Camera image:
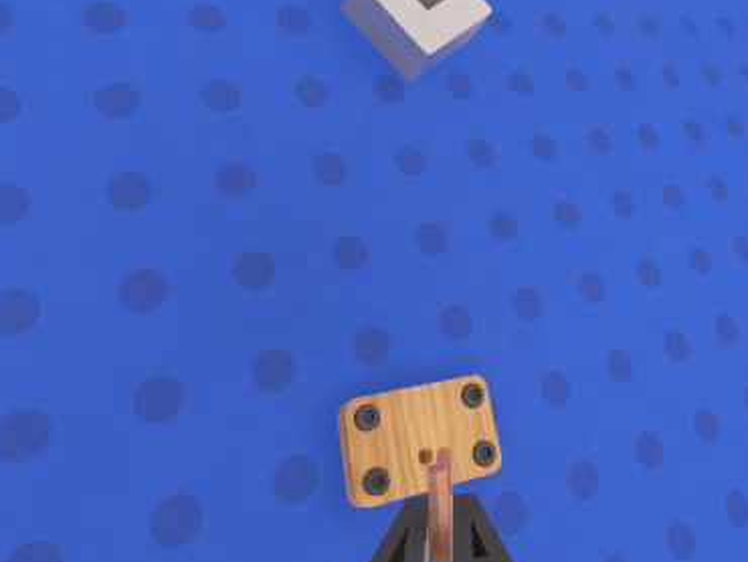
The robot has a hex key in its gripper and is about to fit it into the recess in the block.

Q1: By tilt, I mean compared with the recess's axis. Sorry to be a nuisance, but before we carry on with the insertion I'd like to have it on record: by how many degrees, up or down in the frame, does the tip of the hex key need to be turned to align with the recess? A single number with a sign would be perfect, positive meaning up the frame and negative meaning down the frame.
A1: -22°

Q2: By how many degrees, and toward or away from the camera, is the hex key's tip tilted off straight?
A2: 27 degrees, away from the camera.

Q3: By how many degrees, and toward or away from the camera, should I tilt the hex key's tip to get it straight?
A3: 27 degrees, toward the camera.
